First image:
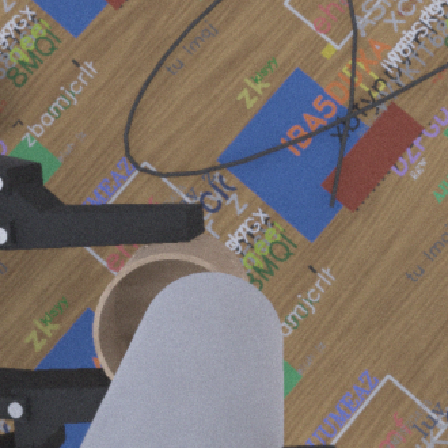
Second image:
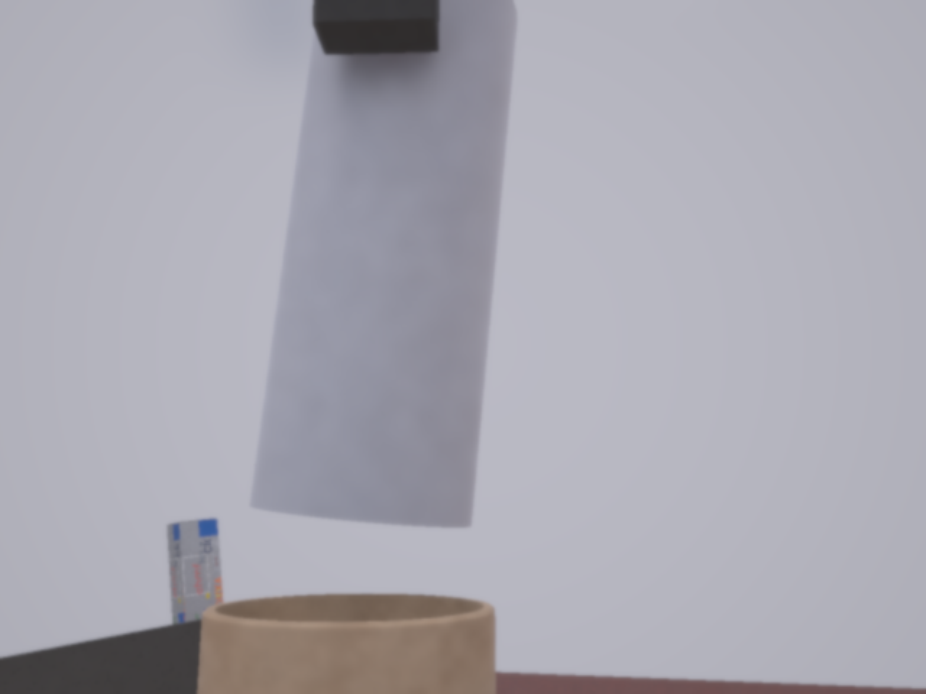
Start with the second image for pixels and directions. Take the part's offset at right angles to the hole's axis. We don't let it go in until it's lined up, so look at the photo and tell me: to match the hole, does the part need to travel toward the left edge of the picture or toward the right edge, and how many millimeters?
Toward the left edge, 1.1 mm
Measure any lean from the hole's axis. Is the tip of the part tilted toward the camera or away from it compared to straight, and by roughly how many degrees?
Away from the camera, 3°
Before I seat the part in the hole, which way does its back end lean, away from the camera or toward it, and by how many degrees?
Toward the camera, by 3 degrees.
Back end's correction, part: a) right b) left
b
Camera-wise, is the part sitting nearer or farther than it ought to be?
farther
